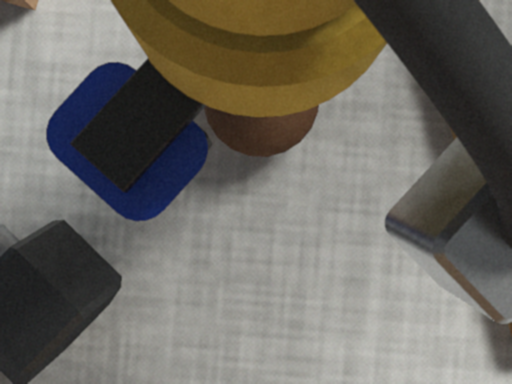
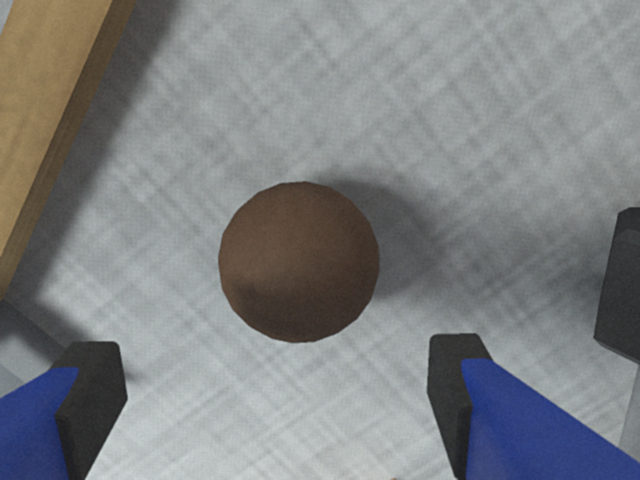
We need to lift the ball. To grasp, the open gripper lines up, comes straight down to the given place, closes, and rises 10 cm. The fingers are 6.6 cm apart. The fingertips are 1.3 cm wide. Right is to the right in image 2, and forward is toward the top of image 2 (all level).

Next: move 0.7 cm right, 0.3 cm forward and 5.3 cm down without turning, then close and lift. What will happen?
It's held firmly, and lifts cleanly.
